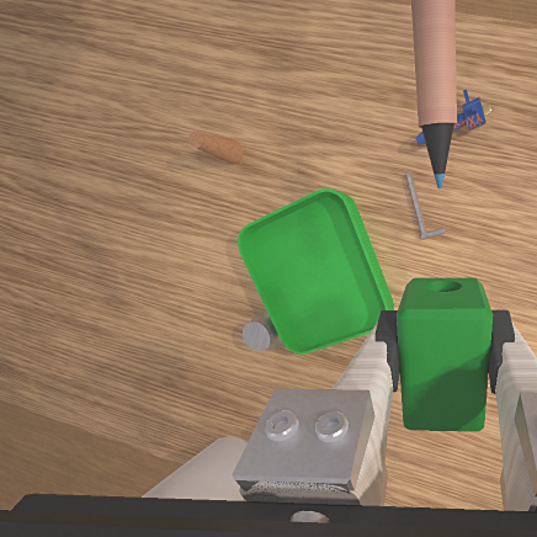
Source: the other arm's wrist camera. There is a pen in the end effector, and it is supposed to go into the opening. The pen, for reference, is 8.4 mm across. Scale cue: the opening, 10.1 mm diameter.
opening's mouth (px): (444, 286)
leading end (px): (439, 189)
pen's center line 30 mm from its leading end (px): (433, 20)
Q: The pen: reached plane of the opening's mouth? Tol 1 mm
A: no
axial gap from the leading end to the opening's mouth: 25 mm
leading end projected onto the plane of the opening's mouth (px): (440, 290)
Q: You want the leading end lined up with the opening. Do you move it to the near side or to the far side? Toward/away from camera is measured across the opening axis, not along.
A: far side
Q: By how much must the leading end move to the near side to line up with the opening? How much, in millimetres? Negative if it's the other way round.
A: -4
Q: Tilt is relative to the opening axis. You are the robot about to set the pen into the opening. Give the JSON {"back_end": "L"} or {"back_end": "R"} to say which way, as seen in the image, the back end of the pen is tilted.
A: {"back_end": "L"}
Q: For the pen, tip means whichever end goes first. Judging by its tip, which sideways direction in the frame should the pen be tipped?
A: Left
